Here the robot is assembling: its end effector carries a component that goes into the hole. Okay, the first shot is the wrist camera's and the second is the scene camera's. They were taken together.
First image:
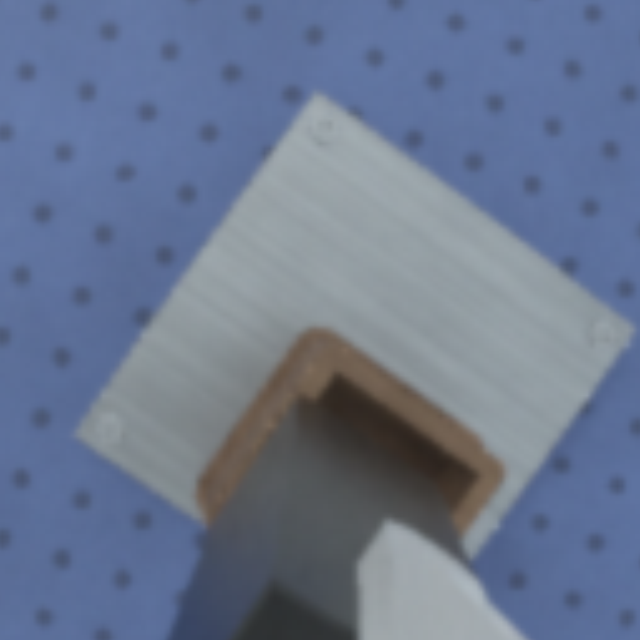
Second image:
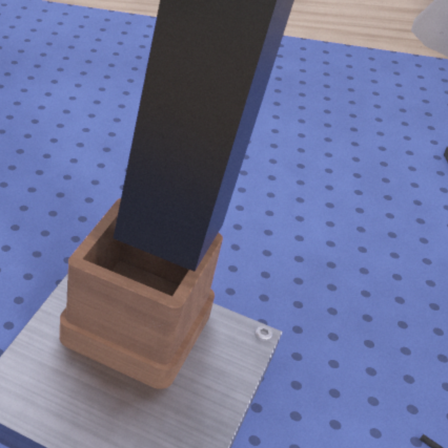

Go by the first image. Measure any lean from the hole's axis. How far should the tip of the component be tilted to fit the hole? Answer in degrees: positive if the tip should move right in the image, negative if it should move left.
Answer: -5°
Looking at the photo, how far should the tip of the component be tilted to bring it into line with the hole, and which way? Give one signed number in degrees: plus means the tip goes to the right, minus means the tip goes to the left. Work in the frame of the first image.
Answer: -5°
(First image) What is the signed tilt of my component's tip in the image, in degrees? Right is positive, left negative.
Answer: 5°
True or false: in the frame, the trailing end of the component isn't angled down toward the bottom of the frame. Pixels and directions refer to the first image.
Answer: False
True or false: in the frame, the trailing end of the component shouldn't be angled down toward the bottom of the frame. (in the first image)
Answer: True
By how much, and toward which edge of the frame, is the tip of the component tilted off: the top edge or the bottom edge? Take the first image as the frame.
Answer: 3° toward the top edge
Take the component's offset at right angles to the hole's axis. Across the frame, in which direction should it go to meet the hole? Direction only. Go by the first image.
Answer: right
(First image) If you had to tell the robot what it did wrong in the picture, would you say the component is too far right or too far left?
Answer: I'd say it's too far left.
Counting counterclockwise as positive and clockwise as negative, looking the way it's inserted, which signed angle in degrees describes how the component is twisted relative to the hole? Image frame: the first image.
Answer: 2°
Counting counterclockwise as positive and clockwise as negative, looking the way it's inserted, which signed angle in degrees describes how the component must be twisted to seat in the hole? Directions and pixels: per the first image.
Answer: -2°
